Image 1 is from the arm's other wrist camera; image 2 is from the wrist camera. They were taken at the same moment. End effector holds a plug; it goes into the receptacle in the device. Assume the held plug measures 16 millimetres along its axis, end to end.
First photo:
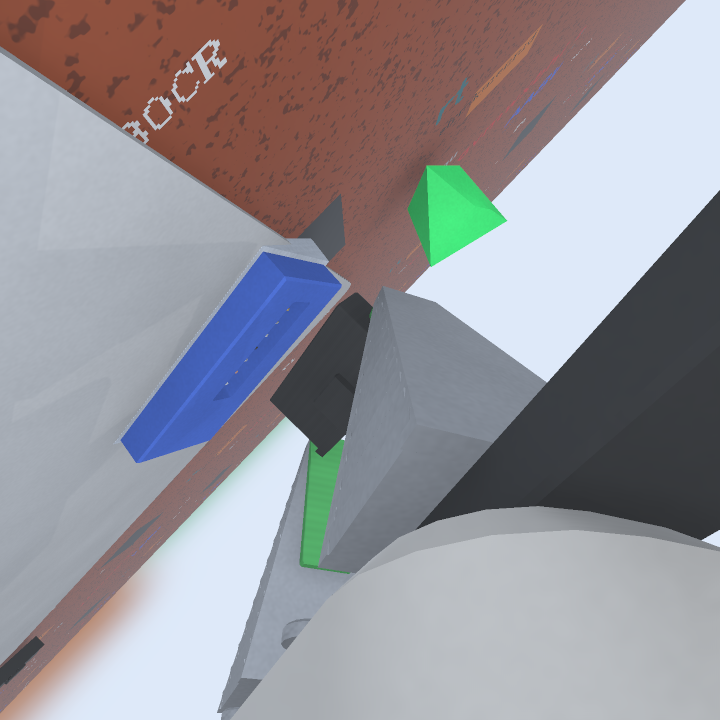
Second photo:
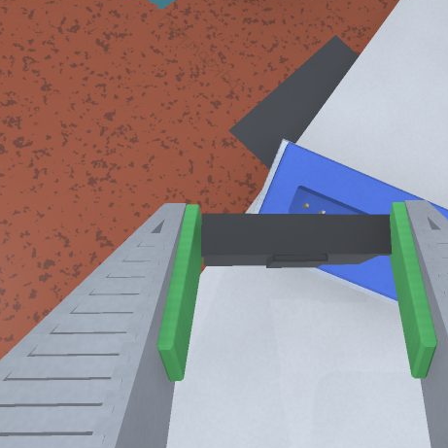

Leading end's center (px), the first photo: [308, 350]
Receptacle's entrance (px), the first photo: [260, 353]
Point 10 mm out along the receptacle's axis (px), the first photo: [286, 384]
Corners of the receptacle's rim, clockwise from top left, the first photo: [293, 301], [310, 302], [231, 397], [211, 401]
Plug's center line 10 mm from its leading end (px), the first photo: [345, 386]
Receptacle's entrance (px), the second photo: [357, 225]
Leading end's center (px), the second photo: [283, 249]
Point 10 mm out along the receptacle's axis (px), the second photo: [368, 224]
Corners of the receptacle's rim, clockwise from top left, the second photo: [298, 184], [425, 237], [415, 266], [287, 212]
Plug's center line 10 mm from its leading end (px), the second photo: [293, 240]
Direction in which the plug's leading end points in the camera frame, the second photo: [-0.19, 0.26, 0.95]
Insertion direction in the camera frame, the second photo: [-0.13, 0.08, 0.99]
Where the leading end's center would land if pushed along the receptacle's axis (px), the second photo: [277, 247]
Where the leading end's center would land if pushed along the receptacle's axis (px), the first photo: [268, 303]
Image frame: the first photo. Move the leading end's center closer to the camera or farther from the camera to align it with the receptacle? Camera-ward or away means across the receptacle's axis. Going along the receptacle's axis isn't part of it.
Farther
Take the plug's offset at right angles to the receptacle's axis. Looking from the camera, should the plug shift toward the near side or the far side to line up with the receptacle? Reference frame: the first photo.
Far side
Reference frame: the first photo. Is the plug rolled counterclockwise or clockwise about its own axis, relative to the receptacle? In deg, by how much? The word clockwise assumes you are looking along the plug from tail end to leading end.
23° counterclockwise
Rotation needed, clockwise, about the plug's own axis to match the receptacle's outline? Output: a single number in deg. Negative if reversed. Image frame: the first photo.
23
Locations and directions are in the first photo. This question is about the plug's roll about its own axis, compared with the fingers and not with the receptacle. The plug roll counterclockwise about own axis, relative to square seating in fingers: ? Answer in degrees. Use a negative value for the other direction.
2
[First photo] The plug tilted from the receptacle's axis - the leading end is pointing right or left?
Left
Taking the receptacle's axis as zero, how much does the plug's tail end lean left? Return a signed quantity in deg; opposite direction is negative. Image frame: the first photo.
-6
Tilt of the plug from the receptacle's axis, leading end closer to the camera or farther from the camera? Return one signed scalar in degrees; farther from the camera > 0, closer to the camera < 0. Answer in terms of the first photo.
-10
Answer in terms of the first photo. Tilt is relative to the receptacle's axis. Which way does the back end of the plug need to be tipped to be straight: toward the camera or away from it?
The back end needs to be tipped toward the camera.
